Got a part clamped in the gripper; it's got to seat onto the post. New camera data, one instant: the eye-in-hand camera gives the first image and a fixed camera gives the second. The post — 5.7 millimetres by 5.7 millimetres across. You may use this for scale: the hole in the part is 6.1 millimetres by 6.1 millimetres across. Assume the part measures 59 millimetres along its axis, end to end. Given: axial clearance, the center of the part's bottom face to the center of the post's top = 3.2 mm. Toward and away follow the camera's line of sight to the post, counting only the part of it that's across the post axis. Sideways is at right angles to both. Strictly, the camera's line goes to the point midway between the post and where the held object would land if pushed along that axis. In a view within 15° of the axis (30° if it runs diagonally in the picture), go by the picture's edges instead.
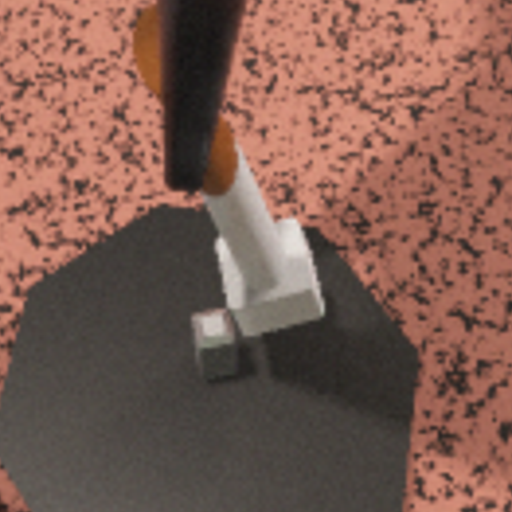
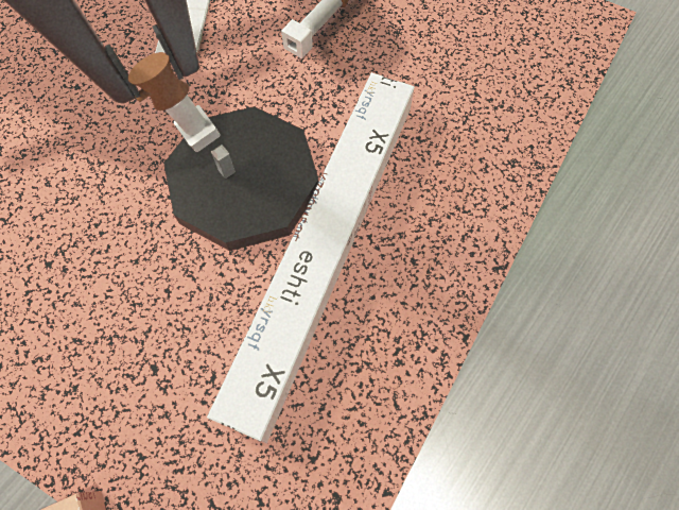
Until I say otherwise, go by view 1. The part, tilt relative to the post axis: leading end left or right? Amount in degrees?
right, 14°
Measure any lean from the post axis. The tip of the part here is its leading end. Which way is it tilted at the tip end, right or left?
right
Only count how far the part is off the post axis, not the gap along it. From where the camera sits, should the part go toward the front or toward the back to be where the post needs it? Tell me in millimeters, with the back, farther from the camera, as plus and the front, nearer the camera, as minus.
-4.1 mm
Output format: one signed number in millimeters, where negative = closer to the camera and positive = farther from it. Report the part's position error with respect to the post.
4.1
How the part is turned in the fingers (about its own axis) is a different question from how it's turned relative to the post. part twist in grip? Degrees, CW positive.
-10°
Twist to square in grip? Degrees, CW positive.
+10°
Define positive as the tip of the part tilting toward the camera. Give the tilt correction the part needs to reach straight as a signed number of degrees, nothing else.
-7
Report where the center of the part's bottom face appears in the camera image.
(277, 292)
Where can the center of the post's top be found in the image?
(213, 325)
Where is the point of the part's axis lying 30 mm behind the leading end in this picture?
(225, 183)
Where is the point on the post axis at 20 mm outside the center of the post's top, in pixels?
(210, 273)
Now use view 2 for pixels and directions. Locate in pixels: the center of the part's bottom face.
(200, 132)
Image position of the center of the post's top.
(219, 151)
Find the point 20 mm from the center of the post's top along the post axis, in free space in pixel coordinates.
(208, 122)
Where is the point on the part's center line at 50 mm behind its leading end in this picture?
(159, 81)
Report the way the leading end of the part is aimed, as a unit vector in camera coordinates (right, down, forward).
[0.01, 0.11, 0.99]
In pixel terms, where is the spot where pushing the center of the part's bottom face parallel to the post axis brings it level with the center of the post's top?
(202, 137)
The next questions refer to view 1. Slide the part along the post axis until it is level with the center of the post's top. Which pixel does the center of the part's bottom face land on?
(276, 300)
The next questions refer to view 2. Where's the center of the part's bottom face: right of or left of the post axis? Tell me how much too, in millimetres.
left, 4.5 mm
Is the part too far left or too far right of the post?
left
